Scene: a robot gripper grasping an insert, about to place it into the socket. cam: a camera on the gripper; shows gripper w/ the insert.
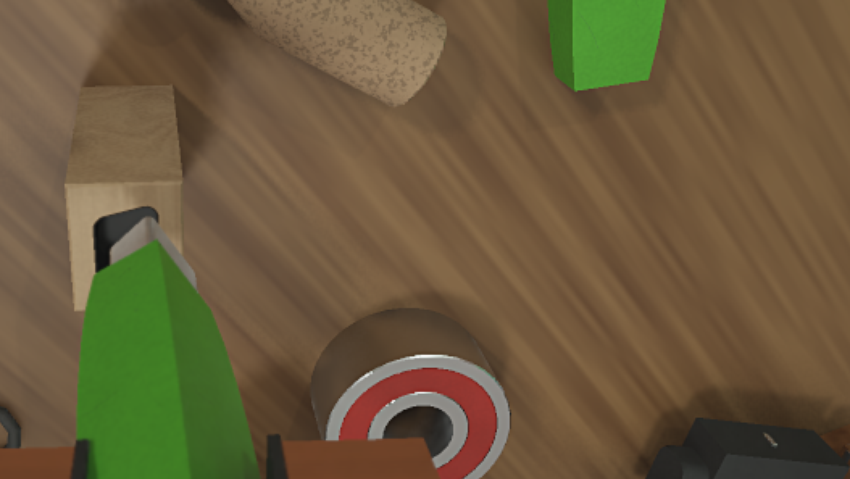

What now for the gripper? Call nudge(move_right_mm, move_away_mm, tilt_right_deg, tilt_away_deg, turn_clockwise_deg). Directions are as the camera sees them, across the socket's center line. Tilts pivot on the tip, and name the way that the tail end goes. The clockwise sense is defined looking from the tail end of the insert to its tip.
nudge(-3.2, 4.7, -3, -6, 31)
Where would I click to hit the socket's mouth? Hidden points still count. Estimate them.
(126,249)
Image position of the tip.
(149,258)
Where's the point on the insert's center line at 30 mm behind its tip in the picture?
(165,405)
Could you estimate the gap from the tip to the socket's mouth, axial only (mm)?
11.7 mm
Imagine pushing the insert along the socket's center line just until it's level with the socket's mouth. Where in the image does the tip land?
(148,221)
